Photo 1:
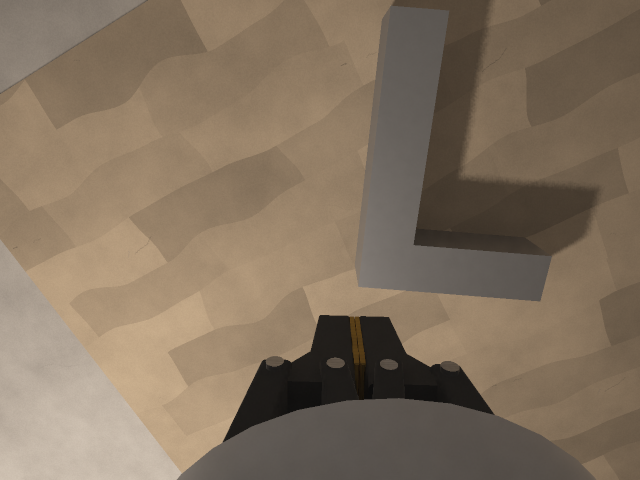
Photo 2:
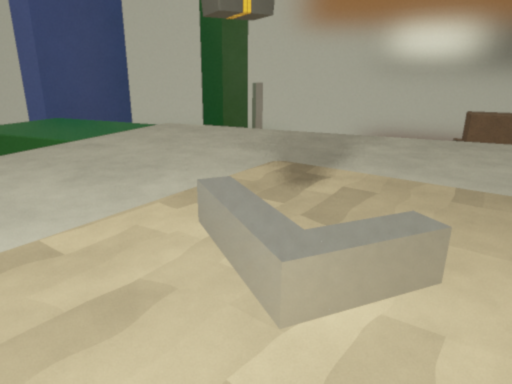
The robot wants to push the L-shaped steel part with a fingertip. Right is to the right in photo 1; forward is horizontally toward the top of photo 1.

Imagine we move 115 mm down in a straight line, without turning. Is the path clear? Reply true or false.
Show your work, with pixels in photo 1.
Path of the gripper's tip: [353, 341] to [342, 236]
Height above the table: 133 mm to 18 mm
After 100 mm, a finger hits the L-shaped steel part at [364, 232].
Answer: false
